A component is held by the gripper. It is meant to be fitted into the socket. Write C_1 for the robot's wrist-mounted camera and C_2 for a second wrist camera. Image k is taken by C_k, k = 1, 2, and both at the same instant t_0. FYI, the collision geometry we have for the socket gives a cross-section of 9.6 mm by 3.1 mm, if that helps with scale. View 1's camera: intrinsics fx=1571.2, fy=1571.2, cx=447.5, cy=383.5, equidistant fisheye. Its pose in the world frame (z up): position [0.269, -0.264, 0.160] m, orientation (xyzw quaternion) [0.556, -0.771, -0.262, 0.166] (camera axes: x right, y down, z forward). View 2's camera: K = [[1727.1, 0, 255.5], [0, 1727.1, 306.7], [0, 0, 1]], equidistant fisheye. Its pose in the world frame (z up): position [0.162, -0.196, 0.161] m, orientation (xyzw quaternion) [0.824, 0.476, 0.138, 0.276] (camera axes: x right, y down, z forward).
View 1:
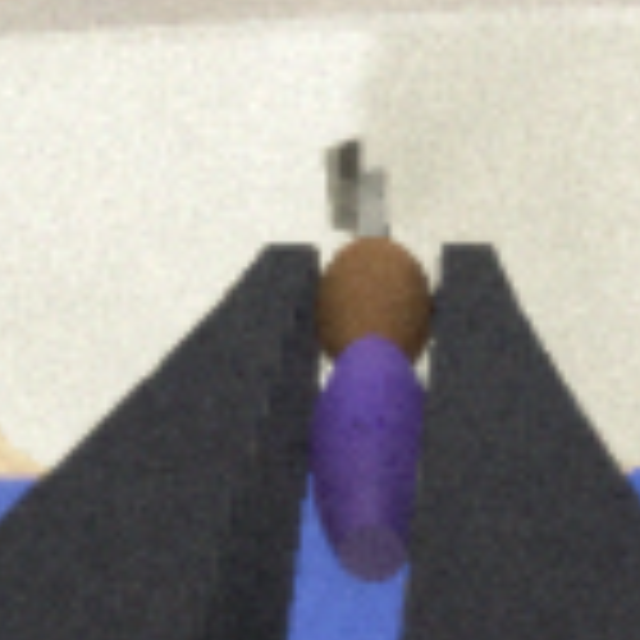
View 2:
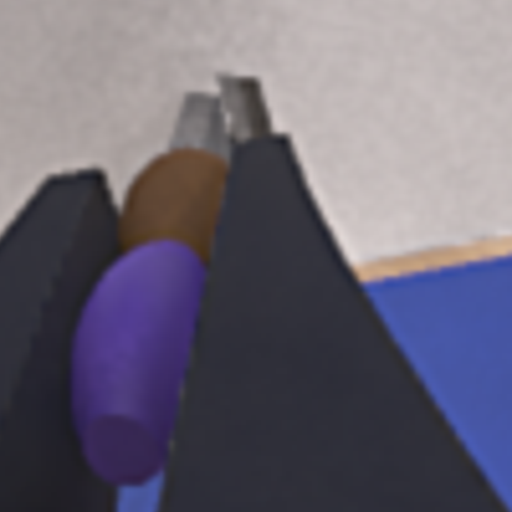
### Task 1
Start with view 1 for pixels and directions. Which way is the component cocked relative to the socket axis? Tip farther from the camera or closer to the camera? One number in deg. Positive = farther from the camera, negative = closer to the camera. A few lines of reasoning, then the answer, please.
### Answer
If it were straight, the component would be seen about 30° from end-on
It's seen about 33° from end-on
Its rear end leans 33 - 30 = 3° farther from the camera, so its tip points closer to the camera
=> -3

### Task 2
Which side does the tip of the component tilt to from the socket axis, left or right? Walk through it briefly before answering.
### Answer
Tip at (375, 197)
30 mm back along its center line: (372, 449)
If it were straight, that would be at (341, 425)
The difference has a component of 35.1 px right
At about 15.28 px/mm, that's 35.1 / 15.28 = 2.3 mm
Its rear end leans asin(2.3 / 30) = 4° that way, so its tip points left
=> left

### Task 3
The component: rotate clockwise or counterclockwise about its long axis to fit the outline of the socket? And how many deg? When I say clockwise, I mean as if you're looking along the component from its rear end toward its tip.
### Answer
2 deg counterclockwise

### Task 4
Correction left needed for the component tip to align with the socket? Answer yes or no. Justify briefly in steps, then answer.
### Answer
Tip at (375, 197), socket at (345, 188)
Gap along the axis ≈ 0.4 mm
Pushed straight in, it lands at (375, 195)
Its miss has a component of 31.0 px right
Scale that way ≈ 12.35 px/mm
Offset = 31.0 / 12.35 = 2.5 mm
=> yes

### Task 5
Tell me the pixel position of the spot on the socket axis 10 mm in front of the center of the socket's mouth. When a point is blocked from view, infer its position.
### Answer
(333, 252)

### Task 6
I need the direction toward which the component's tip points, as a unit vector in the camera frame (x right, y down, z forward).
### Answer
[-0.03, -0.64, 0.76]

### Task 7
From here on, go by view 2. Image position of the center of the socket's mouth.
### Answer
(251, 124)

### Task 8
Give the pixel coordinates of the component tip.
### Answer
(217, 125)

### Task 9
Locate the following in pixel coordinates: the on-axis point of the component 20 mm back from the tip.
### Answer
(175, 265)

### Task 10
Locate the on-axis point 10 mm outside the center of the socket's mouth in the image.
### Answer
(245, 196)

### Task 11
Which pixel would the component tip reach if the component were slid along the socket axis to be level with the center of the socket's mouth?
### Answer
(217, 122)

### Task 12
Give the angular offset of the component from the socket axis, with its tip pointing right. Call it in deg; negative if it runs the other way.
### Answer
+5

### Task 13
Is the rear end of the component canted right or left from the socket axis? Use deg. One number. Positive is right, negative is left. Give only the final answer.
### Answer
-5
